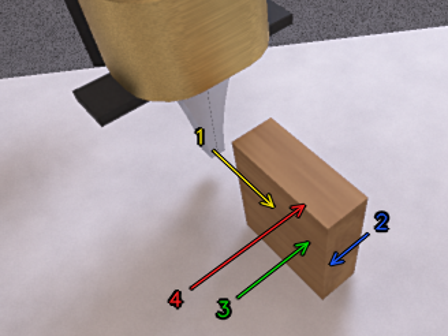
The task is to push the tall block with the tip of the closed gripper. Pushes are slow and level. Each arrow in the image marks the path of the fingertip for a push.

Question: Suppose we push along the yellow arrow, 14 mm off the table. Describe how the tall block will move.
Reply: It slides along with almost no turn.
